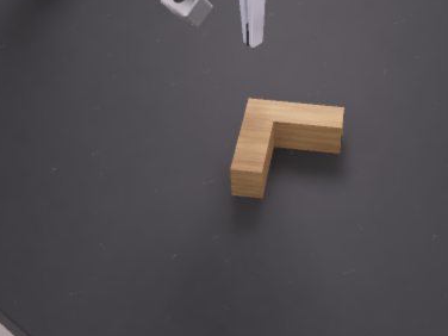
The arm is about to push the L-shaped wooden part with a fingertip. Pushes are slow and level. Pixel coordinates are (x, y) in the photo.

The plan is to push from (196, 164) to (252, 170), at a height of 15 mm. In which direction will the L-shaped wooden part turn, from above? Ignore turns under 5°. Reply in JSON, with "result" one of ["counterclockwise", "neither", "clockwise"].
{"result": "counterclockwise"}
